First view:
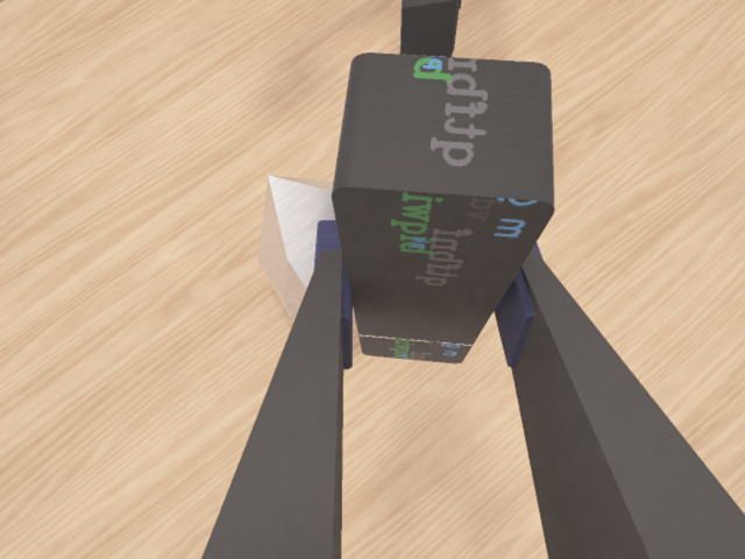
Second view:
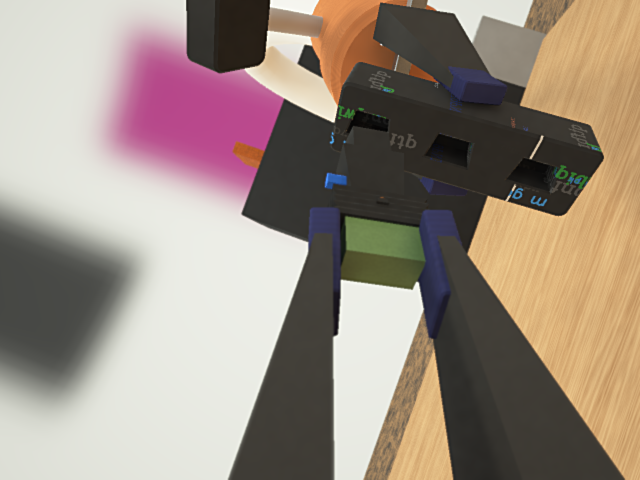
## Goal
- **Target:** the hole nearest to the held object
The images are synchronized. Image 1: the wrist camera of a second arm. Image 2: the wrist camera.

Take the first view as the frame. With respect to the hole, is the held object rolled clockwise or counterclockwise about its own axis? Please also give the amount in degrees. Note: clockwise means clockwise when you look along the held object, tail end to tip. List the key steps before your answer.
Across its tip, its midline runs from (401, 40) to (452, 42)
Matched to the hole, that would run from (401, 39) to (452, 43)
So it's rolled about 1° clockwise
Answer: clockwise, 1 degree
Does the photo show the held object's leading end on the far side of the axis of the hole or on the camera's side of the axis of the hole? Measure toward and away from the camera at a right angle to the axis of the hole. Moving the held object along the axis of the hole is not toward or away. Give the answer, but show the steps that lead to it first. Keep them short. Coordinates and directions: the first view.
The first view: tip at (426, 41), hole at (442, 114)
The second view: tip at (367, 140), hole at (369, 127)
Let g be the gap along the axis, d the offset away from the first view's camera, and s the offset to the right in the first view
s ≈ -3.9 mm
In the first view it looks 13.4 mm out along the axis: 0.78 g - 0.63 d - 0.02 s = 13.4
In the second view it looks 1.2 mm across the axis (right is positive): 1.0 d + 0.08 s = 1.2
Solving: g = 18.3 mm, d = 1.5 mm
Answer: far side
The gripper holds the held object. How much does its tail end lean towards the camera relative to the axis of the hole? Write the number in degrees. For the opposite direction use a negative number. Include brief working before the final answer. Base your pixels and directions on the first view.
Tip at (426, 41)
10 mm back along its center line: (429, 14)
If it were straight, that would be at (430, 3)
The difference has a component of 10.1 px away from the camera
At about 4.15 px/mm, that's 10.1 / 4.15 = 2.4 mm
Its tail end leans asin(2.4 / 10) = 14° that way, so its tip points towards the camera
Answer: -14
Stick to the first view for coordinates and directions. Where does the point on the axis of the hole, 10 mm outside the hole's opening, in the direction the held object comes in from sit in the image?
(445, 70)
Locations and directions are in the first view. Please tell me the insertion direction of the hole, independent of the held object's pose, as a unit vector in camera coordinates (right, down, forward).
[-0.10, 0.93, -0.36]
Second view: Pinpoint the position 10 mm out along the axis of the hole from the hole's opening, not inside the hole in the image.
(364, 138)
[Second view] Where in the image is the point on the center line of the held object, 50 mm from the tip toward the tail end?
(376, 230)
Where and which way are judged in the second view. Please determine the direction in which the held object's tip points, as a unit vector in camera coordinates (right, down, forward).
[0.02, -0.68, 0.73]
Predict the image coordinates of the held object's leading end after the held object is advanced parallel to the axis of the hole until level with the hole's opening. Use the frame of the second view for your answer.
(375, 120)
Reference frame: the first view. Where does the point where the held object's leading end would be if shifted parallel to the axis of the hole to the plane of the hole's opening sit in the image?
(420, 118)
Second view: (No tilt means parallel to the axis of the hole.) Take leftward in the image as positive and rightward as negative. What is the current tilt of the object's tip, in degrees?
14°
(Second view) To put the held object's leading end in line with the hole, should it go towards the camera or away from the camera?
away
